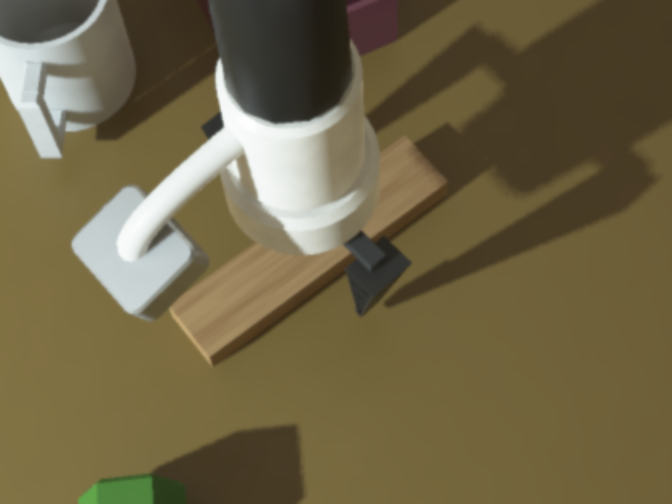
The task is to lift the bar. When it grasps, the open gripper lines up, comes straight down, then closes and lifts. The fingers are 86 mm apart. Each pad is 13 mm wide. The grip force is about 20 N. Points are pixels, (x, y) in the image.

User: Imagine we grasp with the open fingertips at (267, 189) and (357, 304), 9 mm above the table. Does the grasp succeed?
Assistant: Yes
